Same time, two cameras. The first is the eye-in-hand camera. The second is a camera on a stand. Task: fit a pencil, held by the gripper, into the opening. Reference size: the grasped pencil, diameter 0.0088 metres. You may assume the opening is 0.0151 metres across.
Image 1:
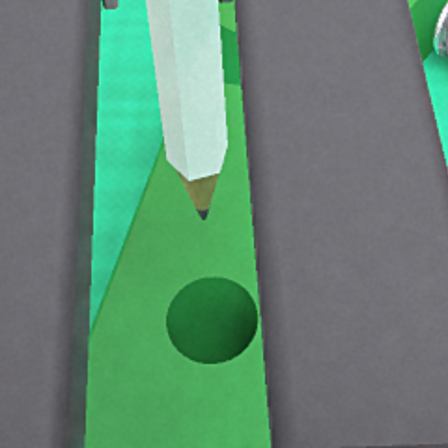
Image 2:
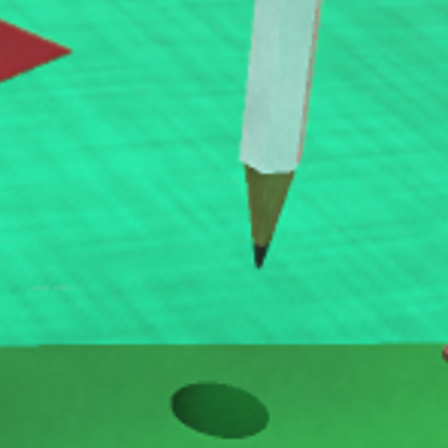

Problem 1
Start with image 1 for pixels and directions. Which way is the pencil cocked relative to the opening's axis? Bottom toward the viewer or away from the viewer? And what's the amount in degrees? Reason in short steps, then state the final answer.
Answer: Bottom at [203, 217]
30 mm back along its center line: [192, 102]
If it were straight, that would be at [180, 76]
The difference has a component of 25.5 px toward the viewer
At about 5.58 px/mm, that's 25.5 / 5.58 = 4.6 mm
Its upper end leans asin(4.6 / 30) = 9° that way, so its bottom points away from the viewer
Answer: Away, 9°
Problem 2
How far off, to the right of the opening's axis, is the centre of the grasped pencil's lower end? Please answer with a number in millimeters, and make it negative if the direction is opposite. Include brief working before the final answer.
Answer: Bottom at [203, 217], opening at [212, 318]
Gap along the axis ≈ 24.6 mm
Pushed straight in, it lands at [219, 315]
Its miss has a component of 8.2 px to the right
Scale that way ≈ 6.15 px/mm
Offset = 8.2 / 6.15 = 1.3 mm
Answer: +1.3
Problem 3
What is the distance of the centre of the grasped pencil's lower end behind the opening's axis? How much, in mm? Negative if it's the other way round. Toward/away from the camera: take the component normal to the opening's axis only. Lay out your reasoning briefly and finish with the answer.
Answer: Image 1: bottom at [203, 217], opening at [212, 318]
Image 2: bottom at [258, 267], opening at [219, 410]
Let g be the gap along the axis, d the offset away from image 1's camera, and s the offset to the right in image 1
s ≈ 1.3 mm
In image 1 it looks 13.7 mm out along the axis: 0.54 g + 0.84 d - 0.01 s = 13.7
In image 2 it looks 20.6 mm out along the axis: 0.85 g + 0.39 d - 0.36 s = 20.6
Solving: g = 24.5 mm, d = 0.6 mm
Answer: +0.6
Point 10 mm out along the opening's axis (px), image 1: [205, 280]
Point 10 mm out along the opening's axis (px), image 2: [231, 352]
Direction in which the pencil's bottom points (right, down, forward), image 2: [-0.05, 0.69, 0.72]
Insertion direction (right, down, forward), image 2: [-0.15, 0.77, 0.63]
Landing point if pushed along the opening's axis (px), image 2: [227, 413]
